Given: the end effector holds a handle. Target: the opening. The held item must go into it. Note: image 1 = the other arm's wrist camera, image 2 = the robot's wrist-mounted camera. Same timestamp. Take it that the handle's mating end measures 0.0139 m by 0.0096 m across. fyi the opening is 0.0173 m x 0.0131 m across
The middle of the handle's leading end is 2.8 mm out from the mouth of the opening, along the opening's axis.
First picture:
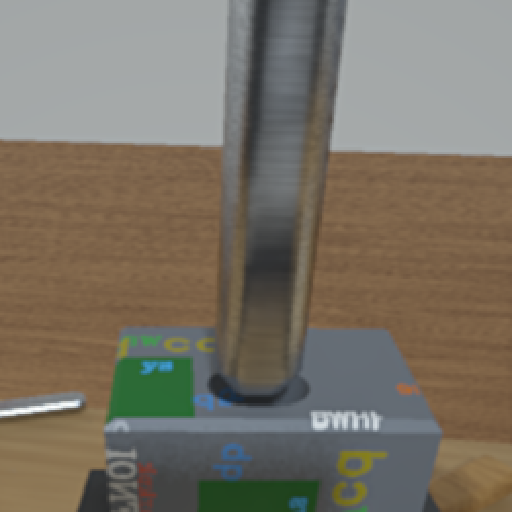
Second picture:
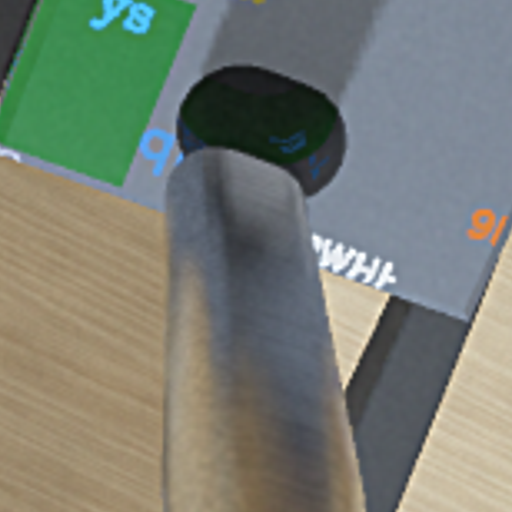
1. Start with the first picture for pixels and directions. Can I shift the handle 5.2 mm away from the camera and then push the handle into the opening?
Yes. It's already straight, so go ahead.
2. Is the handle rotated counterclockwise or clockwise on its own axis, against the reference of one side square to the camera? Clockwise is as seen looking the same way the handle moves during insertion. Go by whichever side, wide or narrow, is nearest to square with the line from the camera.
counterclockwise
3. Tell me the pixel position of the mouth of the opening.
[258, 385]
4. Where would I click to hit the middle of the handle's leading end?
[256, 386]
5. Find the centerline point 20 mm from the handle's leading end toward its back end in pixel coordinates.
[266, 262]
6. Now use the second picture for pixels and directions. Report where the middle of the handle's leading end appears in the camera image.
[234, 187]
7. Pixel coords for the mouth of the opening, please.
[262, 135]
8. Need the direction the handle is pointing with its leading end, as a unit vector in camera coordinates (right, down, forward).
[-0.10, -0.27, 0.96]
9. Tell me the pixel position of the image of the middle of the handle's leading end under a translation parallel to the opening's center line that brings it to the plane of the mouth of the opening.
[233, 177]
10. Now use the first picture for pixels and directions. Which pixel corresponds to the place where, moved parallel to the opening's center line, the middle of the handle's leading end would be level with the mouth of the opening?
[255, 401]
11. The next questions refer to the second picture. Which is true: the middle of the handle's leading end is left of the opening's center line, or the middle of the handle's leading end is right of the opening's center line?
left
